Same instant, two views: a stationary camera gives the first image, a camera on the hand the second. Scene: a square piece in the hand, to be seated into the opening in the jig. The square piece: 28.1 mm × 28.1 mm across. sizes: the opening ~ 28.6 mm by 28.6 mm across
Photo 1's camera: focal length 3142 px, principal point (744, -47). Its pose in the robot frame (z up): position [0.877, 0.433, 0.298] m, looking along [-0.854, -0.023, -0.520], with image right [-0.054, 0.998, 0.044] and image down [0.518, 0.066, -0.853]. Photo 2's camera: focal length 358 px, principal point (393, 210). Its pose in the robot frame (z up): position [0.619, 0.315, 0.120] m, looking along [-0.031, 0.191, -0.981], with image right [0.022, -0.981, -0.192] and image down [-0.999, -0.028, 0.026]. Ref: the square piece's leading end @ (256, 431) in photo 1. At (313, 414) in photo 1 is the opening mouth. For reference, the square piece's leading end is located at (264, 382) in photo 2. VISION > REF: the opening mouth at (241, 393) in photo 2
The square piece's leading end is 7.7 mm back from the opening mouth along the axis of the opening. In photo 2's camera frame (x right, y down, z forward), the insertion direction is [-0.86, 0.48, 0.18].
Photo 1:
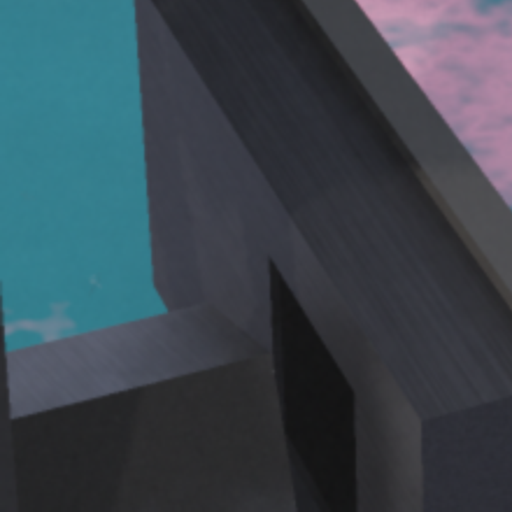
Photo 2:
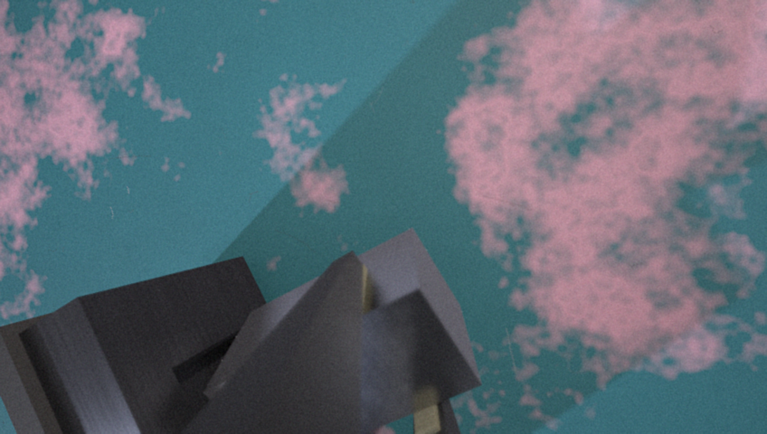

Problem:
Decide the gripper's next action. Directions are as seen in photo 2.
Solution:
Twist the square piece 22 deg clockwise, as seen from its rear end. Then push it straight in.

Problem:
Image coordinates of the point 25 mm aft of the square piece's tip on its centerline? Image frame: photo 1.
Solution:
(63, 482)

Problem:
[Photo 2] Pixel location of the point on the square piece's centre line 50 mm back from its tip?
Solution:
(431, 304)

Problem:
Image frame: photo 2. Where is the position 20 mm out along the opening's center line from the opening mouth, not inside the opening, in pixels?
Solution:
(301, 363)

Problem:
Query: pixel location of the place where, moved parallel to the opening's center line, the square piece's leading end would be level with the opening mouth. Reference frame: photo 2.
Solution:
(242, 393)

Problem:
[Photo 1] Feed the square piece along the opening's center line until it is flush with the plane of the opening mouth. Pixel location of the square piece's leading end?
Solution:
(313, 415)
